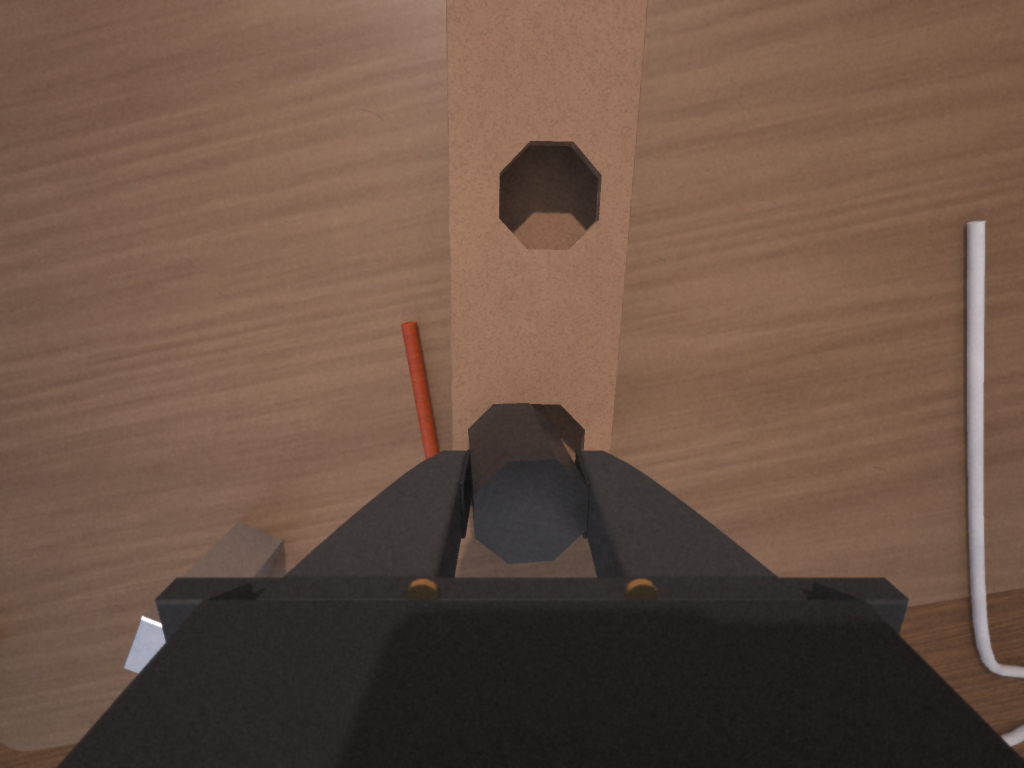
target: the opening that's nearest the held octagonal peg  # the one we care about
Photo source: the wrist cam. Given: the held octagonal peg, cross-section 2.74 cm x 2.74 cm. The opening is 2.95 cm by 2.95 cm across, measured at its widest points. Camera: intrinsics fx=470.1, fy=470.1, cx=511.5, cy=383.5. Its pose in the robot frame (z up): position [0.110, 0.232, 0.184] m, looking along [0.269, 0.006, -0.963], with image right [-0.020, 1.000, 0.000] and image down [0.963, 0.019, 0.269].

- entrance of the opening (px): (540, 446)
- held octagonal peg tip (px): (511, 443)
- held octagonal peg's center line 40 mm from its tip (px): (530, 508)
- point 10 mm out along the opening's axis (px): (541, 458)
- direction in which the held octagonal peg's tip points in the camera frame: [-0.12, -0.27, 0.95]
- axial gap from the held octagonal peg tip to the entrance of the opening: 4.7 mm
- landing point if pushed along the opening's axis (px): (511, 438)
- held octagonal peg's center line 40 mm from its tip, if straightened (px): (510, 508)
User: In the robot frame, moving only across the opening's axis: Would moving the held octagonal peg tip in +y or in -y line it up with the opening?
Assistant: +y
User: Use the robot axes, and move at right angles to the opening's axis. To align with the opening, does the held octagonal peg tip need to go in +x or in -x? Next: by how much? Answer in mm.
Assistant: +x, 2.6 mm
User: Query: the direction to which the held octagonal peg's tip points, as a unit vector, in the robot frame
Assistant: [0.00, -0.12, -0.99]
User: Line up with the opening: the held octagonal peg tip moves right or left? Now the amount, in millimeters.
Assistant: right, 9.5 mm
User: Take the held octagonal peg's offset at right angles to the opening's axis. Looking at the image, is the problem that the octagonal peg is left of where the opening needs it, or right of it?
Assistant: It's left of it.
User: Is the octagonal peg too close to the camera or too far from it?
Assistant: Too close
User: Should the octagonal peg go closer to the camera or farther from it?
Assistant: Farther
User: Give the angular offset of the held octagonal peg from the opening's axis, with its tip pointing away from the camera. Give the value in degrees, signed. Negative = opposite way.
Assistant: -1
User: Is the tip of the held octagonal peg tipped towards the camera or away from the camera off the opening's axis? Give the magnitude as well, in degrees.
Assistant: towards, 1°
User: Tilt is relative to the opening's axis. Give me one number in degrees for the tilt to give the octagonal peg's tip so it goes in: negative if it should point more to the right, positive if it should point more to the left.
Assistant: -7°
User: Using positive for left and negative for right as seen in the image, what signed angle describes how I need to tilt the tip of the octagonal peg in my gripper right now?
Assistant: -7°
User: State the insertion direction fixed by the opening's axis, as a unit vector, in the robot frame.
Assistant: [0.00, 0.00, -1.00]
